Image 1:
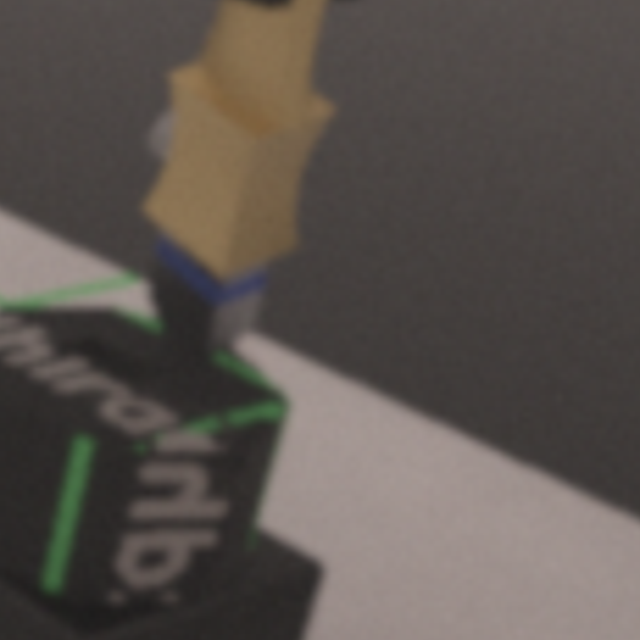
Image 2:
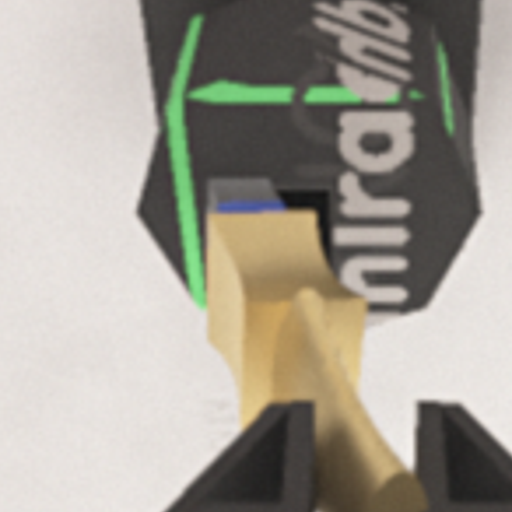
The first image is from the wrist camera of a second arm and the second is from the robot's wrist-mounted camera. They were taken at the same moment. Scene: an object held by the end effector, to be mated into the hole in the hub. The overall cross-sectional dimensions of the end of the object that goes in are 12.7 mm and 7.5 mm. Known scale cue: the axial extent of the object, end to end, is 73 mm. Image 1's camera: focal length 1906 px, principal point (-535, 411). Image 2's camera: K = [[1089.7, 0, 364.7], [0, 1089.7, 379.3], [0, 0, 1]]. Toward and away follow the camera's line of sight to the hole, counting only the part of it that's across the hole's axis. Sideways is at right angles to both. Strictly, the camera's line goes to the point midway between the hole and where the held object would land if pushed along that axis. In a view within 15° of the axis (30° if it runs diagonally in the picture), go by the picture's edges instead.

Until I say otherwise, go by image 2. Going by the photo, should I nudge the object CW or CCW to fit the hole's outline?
Nudge it 6.4° CCW.

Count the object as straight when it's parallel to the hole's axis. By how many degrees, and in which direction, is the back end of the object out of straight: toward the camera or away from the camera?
13.7°, toward the camera

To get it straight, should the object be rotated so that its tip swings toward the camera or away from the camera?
Toward the camera

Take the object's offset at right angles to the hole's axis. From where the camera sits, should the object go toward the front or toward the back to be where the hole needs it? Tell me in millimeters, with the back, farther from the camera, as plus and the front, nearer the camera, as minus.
+5 mm

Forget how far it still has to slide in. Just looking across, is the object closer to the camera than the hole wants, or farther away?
closer

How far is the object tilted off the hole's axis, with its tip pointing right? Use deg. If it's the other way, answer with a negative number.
-13.6

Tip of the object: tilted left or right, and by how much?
Left by 13.6°
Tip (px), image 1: (191, 344)
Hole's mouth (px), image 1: (108, 356)
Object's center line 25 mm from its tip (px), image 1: (224, 205)
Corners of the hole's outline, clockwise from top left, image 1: (52, 342), (94, 333), (166, 371), (124, 381)
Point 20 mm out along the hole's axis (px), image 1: (138, 225)
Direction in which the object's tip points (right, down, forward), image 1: [0.09, 0.71, 0.70]
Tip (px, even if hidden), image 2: (229, 209)
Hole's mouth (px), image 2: (300, 234)
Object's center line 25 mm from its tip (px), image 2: (266, 292)
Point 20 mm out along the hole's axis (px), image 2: (292, 328)
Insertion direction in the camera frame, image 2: [0.00, -0.68, 0.73]
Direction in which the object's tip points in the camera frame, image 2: [-0.27, -0.50, 0.82]
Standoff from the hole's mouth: 3 mm
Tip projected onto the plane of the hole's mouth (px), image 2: (231, 196)
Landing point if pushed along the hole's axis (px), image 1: (186, 363)
